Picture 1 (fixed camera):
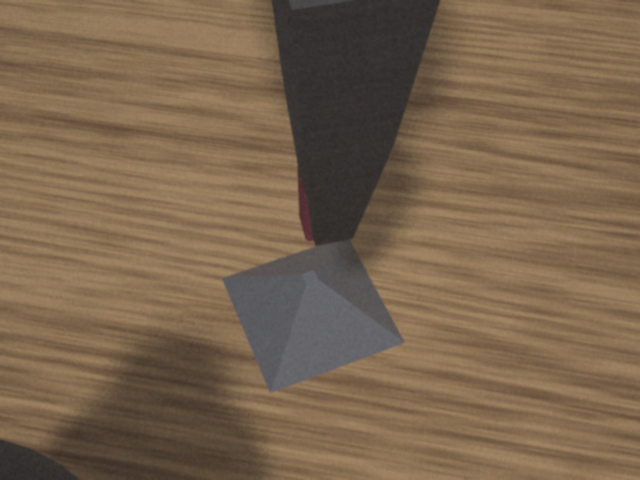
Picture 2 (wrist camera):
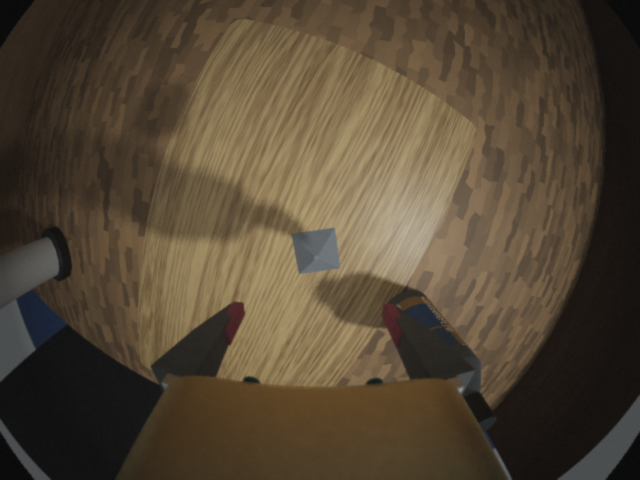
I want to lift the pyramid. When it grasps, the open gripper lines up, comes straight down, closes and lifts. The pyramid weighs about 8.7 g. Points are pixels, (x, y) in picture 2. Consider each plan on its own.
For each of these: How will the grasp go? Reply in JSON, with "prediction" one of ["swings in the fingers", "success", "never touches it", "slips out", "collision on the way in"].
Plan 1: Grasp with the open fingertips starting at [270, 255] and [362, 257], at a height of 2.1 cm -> {"prediction": "never touches it"}
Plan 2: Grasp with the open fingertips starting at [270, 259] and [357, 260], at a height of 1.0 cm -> {"prediction": "slips out"}
